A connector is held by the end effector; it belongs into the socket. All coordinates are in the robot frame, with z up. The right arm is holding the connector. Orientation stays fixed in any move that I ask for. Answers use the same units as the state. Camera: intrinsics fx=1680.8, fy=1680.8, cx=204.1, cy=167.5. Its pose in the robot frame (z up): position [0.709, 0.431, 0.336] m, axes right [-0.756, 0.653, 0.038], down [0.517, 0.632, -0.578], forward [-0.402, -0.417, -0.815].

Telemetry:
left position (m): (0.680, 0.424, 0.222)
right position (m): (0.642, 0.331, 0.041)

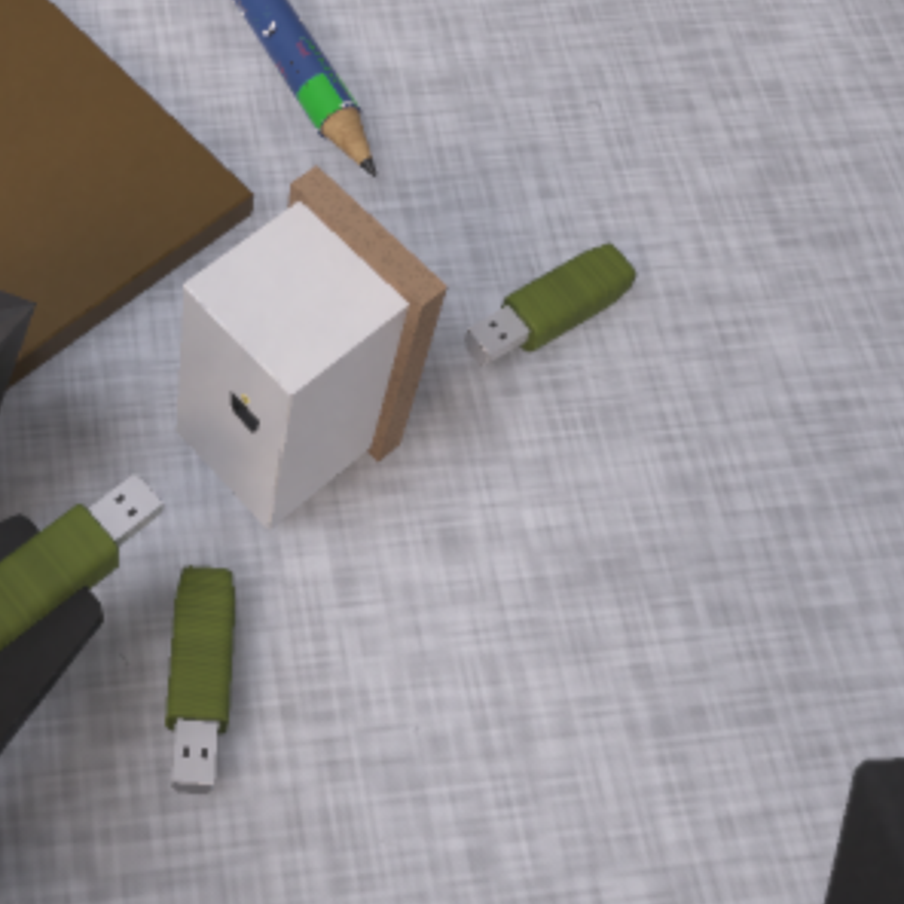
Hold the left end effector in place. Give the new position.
(0.680, 0.424, 0.222)
